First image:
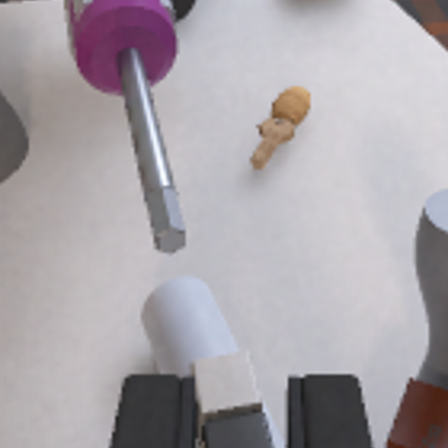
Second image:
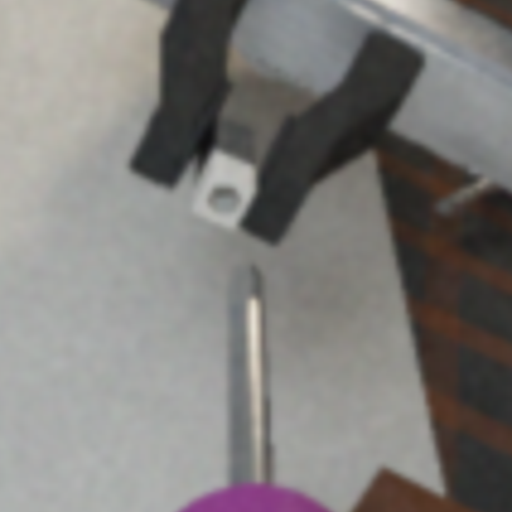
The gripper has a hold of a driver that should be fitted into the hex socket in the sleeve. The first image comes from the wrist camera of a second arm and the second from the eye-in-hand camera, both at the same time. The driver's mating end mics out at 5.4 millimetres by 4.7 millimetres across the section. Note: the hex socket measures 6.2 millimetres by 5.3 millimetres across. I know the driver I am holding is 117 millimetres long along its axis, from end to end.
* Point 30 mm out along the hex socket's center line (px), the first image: (186, 217)
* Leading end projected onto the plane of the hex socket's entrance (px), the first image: (196, 377)
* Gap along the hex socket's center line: 24.1 mm
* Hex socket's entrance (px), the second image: (223, 199)
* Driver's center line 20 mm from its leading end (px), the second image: (247, 356)
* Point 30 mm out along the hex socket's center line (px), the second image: (221, 294)
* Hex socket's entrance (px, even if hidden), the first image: (220, 379)
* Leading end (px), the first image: (171, 242)
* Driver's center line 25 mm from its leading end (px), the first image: (148, 144)
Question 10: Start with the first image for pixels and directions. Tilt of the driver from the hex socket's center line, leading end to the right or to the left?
Right
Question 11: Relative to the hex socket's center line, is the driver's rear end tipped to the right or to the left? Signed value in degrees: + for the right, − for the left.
-2
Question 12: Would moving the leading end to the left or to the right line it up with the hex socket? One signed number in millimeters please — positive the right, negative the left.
3.1
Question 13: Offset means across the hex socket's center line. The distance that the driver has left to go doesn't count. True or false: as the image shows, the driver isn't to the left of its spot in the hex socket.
False
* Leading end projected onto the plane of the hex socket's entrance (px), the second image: (244, 202)
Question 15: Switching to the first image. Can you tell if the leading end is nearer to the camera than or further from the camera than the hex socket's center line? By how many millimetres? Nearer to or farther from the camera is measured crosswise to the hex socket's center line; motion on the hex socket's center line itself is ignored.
1.5 mm nearer
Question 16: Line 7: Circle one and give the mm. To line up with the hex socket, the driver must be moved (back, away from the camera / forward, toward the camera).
Back, away from the camera, 1.5 mm
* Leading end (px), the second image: (244, 276)
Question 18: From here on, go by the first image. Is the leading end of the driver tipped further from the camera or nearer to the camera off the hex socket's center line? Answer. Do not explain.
Nearer
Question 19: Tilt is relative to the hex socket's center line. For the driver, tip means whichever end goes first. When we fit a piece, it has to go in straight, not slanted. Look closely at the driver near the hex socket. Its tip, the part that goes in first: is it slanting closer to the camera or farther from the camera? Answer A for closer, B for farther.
A
